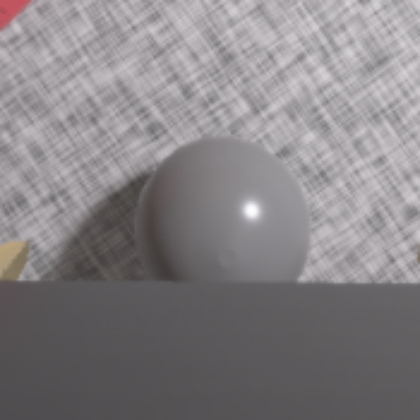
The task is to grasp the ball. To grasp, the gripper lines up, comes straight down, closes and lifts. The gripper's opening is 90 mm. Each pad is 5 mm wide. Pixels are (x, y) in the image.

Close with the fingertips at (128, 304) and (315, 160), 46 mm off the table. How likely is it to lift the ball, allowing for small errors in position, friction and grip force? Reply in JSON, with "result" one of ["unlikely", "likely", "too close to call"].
{"result": "too close to call"}
